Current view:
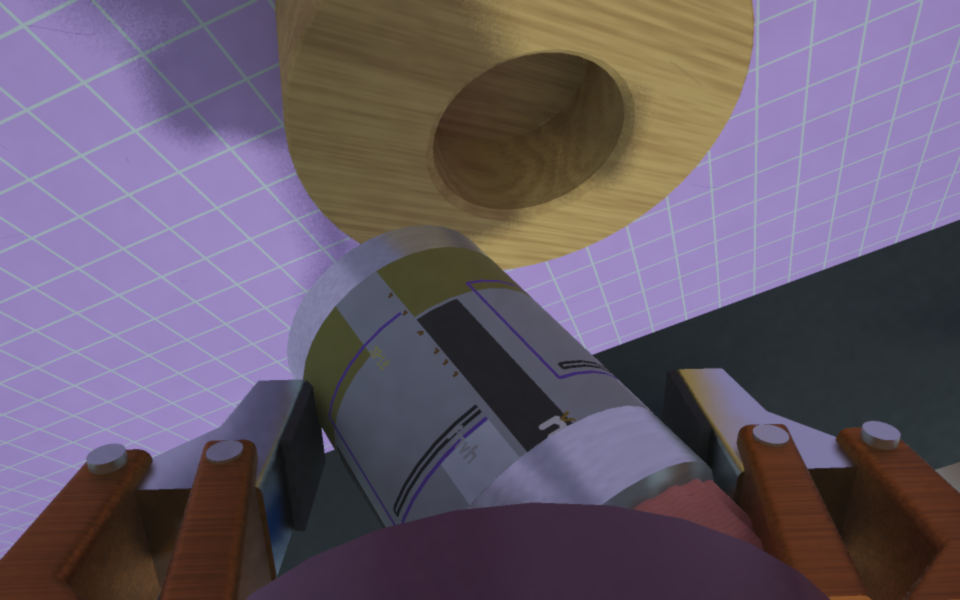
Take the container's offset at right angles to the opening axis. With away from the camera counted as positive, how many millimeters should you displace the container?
10.6 mm

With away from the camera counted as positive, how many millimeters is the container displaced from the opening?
-10.6 mm

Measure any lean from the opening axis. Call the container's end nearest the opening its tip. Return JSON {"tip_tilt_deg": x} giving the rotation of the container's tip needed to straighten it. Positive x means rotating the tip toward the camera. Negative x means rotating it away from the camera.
{"tip_tilt_deg": 7}

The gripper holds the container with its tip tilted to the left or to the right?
The tip is tilted to the left.

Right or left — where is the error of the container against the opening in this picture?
Left

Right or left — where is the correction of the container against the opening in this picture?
Right

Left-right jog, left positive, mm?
-39.1 mm
